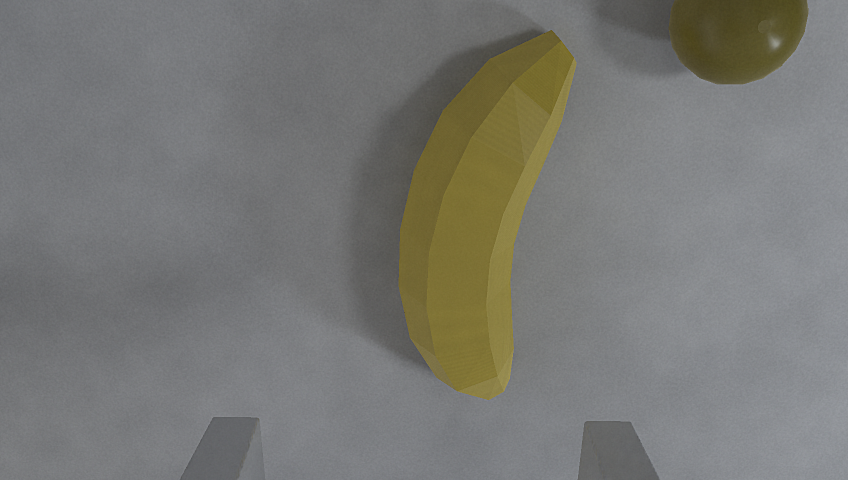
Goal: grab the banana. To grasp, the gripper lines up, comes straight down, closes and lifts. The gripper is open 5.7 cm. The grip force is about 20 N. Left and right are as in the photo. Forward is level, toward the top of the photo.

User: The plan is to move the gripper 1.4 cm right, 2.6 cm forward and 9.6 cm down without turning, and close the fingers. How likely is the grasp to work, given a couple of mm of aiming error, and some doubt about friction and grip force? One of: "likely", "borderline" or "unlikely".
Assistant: likely
